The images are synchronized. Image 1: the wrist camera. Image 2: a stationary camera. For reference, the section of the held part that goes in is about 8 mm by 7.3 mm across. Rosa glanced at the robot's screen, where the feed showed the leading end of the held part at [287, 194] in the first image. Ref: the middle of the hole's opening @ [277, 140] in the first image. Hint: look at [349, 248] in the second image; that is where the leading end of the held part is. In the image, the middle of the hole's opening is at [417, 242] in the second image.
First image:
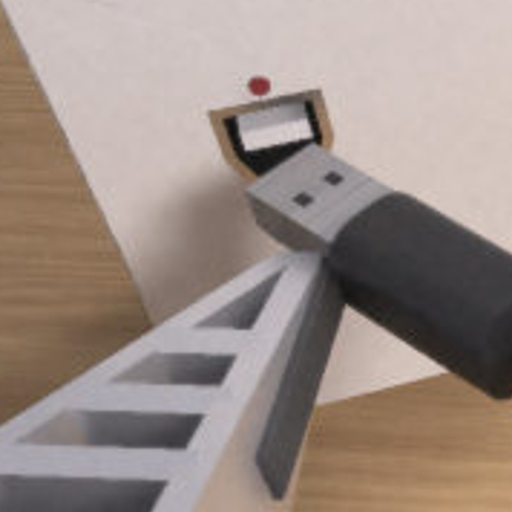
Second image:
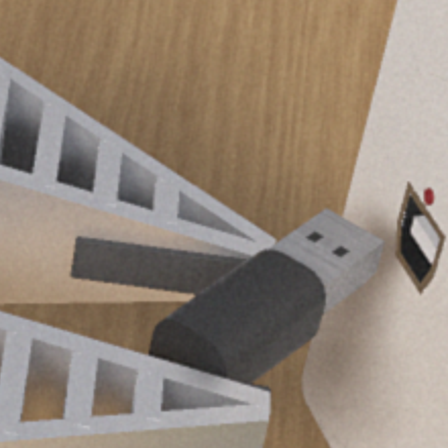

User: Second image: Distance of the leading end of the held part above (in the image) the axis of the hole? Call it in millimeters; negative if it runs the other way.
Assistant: 0.1
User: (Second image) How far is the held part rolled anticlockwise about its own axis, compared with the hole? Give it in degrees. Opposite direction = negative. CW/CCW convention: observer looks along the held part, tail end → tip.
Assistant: 0.0
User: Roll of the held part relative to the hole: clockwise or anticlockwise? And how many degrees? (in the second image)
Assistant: 0.0°
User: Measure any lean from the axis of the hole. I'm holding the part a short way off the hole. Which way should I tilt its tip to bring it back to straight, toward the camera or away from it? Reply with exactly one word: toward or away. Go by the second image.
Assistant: toward
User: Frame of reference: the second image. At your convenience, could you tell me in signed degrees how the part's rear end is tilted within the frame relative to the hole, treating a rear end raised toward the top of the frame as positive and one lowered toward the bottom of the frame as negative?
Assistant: -20.6°
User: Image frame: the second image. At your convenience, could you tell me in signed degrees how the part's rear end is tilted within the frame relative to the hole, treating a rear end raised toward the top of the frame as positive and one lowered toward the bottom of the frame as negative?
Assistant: -20.6°
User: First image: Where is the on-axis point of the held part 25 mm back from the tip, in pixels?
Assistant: [478, 311]
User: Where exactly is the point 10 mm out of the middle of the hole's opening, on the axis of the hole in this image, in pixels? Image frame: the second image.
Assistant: [336, 250]
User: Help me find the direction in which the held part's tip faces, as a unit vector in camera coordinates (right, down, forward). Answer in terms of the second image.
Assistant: [0.71, -0.44, 0.54]
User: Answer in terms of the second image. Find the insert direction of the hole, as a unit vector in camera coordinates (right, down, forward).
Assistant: [0.98, -0.11, 0.17]
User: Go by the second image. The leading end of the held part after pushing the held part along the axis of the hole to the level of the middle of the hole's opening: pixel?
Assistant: [417, 241]
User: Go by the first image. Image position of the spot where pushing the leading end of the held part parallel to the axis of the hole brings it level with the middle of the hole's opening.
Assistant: [276, 139]
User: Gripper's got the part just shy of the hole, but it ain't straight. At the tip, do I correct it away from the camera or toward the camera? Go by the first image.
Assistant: Toward
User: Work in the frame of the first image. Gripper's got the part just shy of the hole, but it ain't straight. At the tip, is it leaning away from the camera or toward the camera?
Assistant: Away
